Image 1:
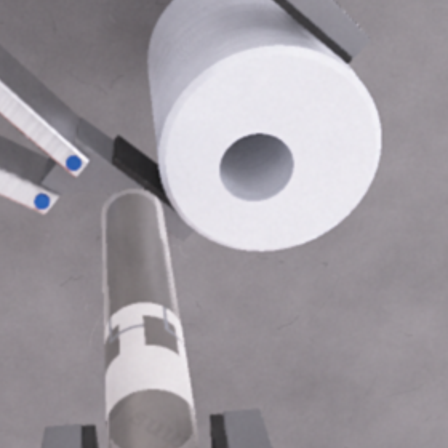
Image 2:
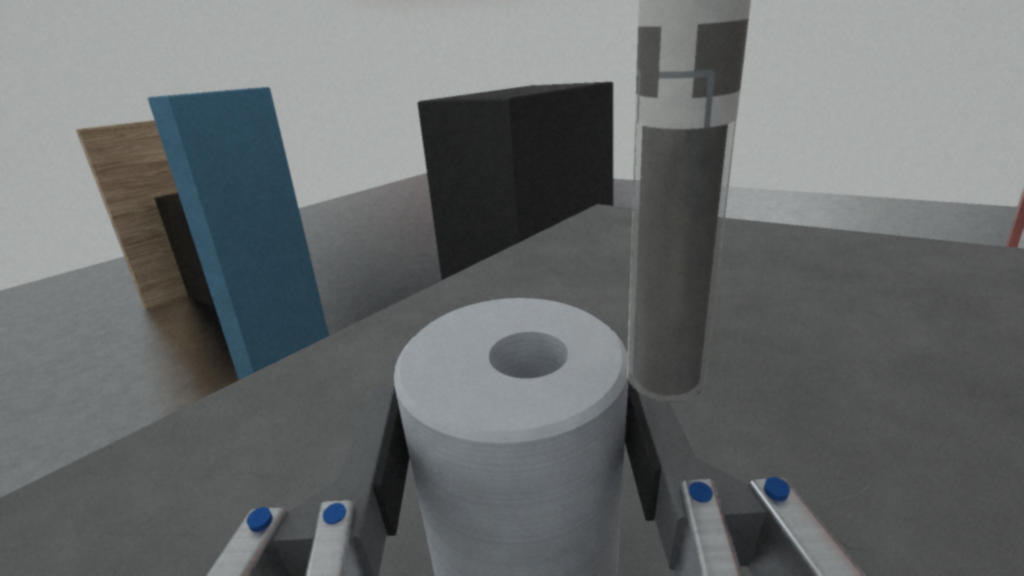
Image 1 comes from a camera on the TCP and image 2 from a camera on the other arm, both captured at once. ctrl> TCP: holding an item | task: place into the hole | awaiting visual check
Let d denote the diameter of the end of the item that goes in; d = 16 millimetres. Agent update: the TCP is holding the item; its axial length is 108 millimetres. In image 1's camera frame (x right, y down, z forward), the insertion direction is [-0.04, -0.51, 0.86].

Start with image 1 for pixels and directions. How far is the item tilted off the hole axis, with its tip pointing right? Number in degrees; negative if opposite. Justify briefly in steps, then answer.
Tip at (132, 213)
50 mm back along its center line: (142, 324)
If it were straight, that would be at (137, 324)
The difference has a component of 4.8 px right
At about 4.72 px/mm, that's 4.8 / 4.72 = 1.0 mm
Its back end leans asin(1.0 / 50) = 1° that way, so its tip points left
So: -1
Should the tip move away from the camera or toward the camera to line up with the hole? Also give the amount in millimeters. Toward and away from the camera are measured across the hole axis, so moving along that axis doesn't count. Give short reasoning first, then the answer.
Image 1: tip at (132, 213), hole at (256, 168)
Image 2: tip at (665, 380), hole at (528, 353)
Let g be the gap along the axis, d the offset away from image 1's camera, and s the offset to the right in image 1
s ≈ -34.1 mm
In image 1 it looks 0.2 mm out along the axis: 0.45 g + 0.88 d + 0.15 s = 0.2
In image 2 it looks -7.1 mm out along the axis: 0.81 g + 0.45 d + 0.37 s = -7.1
Solving: g = 4.8 mm, d = 3.6 mm
So: toward, 3.6 mm
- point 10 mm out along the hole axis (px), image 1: (262, 185)
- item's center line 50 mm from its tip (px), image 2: (683, 141)
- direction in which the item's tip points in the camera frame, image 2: [0.07, 0.88, 0.46]
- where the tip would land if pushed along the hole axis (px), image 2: (663, 397)
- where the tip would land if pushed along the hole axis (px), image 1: (131, 205)
